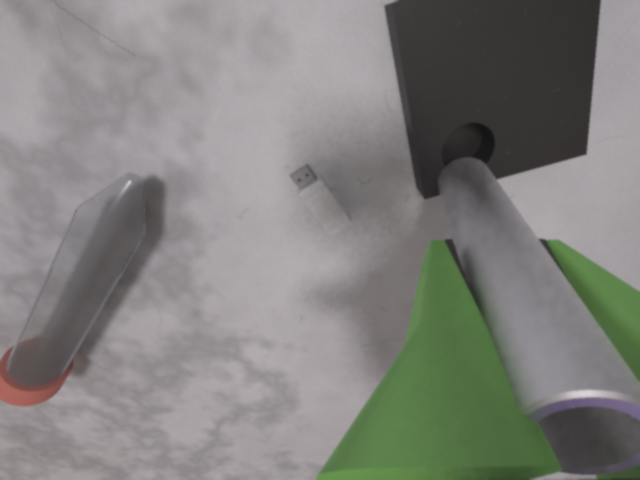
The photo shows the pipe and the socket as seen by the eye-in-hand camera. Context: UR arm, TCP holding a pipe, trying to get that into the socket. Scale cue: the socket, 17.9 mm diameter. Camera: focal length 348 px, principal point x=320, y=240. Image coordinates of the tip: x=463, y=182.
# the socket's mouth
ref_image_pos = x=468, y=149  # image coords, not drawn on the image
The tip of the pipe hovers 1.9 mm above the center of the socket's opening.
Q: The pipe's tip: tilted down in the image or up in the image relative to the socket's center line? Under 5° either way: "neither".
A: neither
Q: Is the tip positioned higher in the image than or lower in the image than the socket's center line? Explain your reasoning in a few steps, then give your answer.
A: Tip at x=463, y=182, socket at x=468, y=149
Gap along the axis ≈ 1.9 mm
Pushed straight in, it lands at x=461, y=180
Its miss has a component of 31.1 px down in the image
Scale that way ≈ 2.85 px/mm
Offset = 31.1 / 2.85 = 10.9 mm
Final answer: Lower
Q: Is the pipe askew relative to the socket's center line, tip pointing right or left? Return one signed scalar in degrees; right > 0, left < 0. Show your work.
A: Tip at x=463, y=182
50 mm back along its center line: x=500, y=259
If it were straight, that would be at x=545, y=263
The difference has a component of 43.0 px left
At about 4.32 px/mm, that's 43.0 / 4.32 = 10.0 mm
Its tail end leans asin(10.0 / 50) = 12° that way, so its tip points right
Final answer: +12
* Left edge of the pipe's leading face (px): x=438, y=180
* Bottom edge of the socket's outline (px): x=462, y=174
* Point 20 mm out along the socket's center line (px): x=494, y=169
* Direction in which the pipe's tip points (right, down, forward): [0.18, -0.50, 0.85]
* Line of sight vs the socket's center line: 28°
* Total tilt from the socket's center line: 11°
